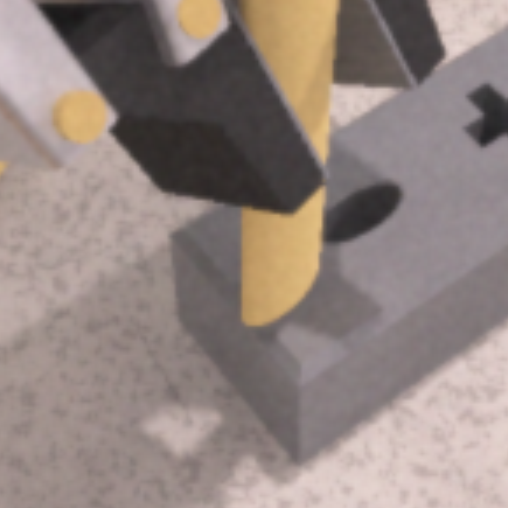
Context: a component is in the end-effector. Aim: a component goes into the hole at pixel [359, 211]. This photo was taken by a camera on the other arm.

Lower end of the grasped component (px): [280, 287]
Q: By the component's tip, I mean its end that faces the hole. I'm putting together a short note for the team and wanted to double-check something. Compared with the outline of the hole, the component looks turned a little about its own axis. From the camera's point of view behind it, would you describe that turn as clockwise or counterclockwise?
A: Counterclockwise
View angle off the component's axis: 32.0°
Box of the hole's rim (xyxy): [316, 181, 401, 242]
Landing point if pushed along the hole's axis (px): [280, 298]
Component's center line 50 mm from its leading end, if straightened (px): [278, 24]
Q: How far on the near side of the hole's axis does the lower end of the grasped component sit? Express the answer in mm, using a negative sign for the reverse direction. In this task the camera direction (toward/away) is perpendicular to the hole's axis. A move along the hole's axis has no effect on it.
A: 14.1
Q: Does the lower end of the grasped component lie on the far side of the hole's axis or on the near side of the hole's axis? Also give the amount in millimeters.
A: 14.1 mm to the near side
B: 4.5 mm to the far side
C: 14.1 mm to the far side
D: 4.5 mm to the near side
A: A
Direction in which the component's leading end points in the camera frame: [0.00, 0.63, 0.77]
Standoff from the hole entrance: 2.6 mm
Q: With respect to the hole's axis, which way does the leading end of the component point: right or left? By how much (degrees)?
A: Left, 1.3°
